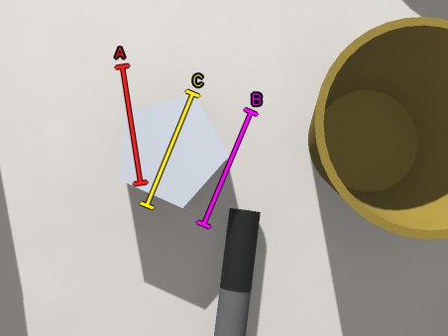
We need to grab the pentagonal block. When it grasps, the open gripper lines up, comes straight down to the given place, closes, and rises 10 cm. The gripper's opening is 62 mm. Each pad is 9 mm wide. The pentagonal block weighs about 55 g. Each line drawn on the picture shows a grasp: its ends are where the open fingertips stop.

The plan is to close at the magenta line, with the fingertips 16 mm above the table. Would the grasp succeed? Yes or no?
No
